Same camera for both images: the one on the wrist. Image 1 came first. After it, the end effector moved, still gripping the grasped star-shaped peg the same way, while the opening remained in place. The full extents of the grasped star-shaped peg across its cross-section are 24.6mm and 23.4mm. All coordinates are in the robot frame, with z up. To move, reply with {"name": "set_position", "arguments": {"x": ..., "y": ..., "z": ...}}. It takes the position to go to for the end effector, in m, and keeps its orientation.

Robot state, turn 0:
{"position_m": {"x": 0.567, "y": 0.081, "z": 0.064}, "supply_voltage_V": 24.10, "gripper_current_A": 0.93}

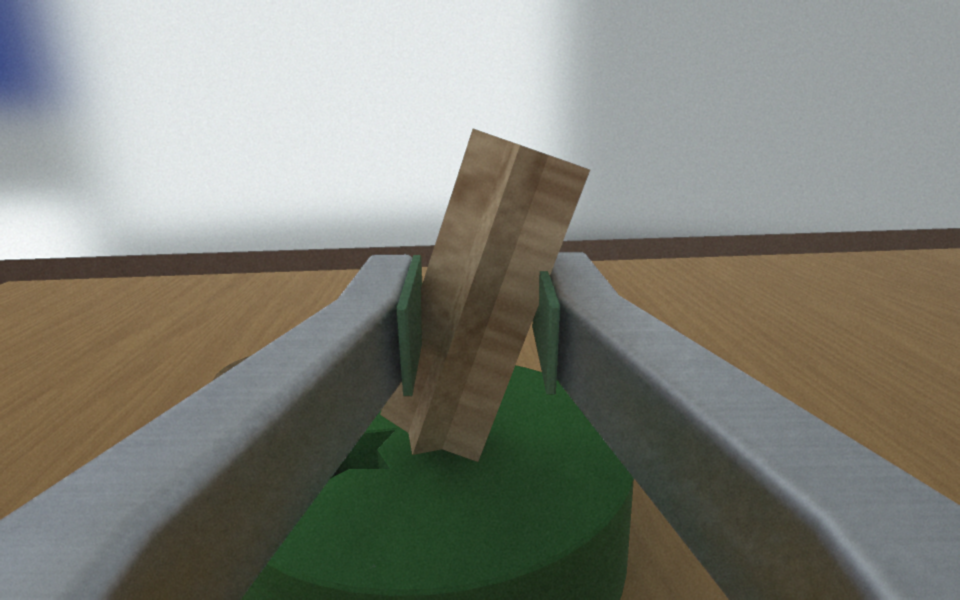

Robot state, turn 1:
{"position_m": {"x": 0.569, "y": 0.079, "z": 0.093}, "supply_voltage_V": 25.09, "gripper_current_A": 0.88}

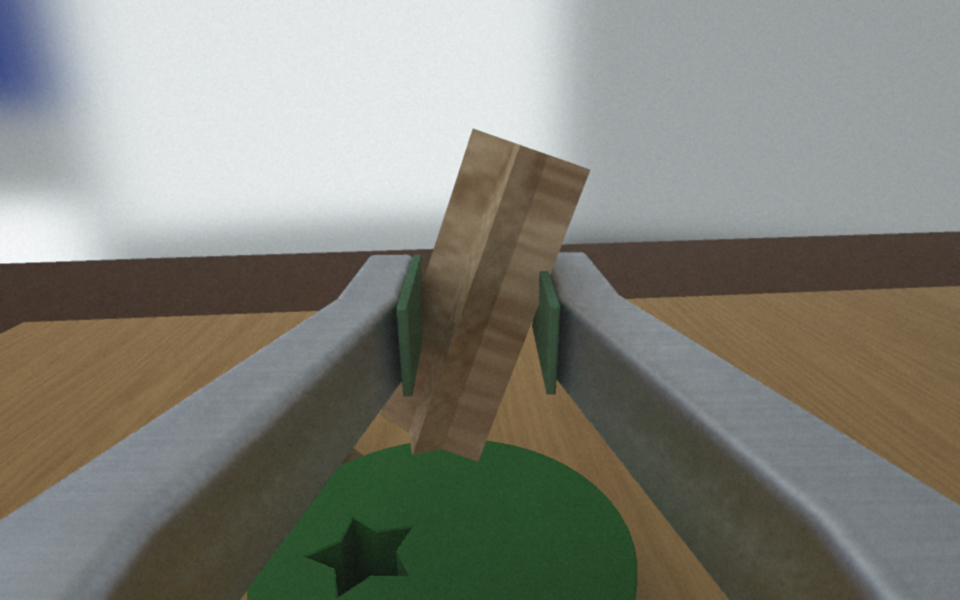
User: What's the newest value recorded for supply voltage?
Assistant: 25.09 V
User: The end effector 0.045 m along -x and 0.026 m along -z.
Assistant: {"name": "set_position", "arguments": {"x": 0.524, "y": 0.079, "z": 0.067}}
